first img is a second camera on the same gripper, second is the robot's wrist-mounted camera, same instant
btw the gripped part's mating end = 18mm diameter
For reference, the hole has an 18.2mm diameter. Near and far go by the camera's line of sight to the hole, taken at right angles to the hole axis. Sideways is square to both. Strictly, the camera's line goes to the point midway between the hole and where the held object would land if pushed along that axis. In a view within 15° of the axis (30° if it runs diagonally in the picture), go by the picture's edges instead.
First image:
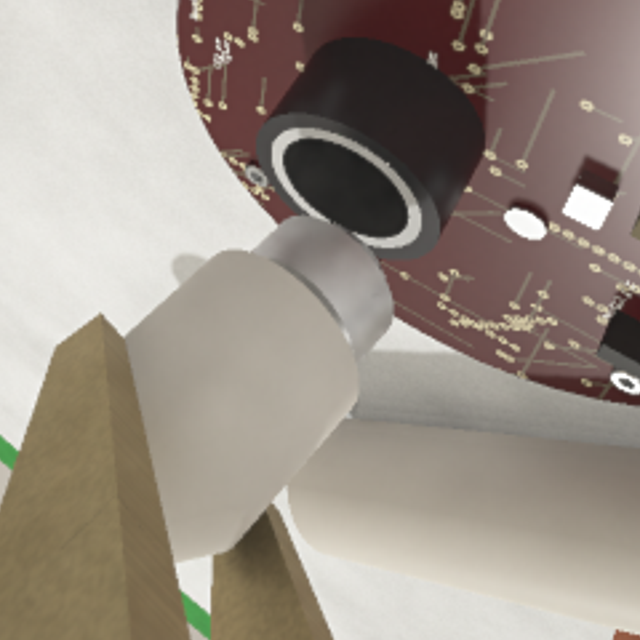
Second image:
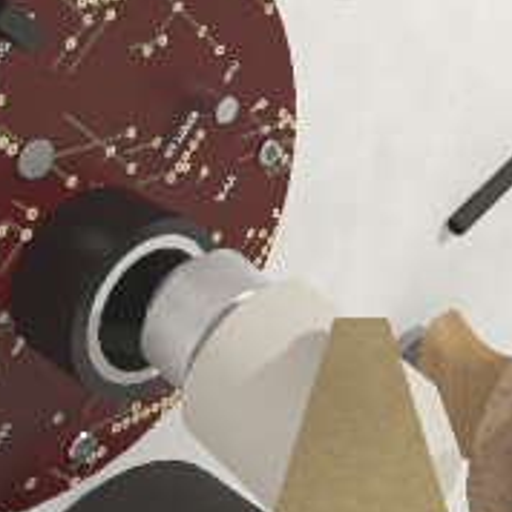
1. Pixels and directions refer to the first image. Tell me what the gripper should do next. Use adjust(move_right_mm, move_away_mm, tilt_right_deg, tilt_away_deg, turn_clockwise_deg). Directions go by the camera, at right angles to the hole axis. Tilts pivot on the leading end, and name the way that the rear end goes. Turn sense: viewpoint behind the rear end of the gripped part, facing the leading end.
adjust(-5.0, -2.6, 11, 7, 0)
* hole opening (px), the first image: (343, 188)
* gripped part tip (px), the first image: (344, 264)
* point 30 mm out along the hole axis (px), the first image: (226, 378)
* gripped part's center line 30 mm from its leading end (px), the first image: (189, 423)
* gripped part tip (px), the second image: (183, 296)
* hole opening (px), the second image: (151, 309)
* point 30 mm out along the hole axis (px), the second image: (302, 400)
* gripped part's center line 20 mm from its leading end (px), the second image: (283, 386)
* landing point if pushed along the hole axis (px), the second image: (147, 275)
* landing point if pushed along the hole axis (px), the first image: (371, 218)

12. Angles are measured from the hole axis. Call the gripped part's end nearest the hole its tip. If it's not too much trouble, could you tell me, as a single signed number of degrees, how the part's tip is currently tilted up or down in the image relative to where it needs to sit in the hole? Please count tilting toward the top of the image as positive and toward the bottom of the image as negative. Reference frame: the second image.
+9°

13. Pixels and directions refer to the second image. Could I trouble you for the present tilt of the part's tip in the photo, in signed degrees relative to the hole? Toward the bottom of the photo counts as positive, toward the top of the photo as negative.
-9°
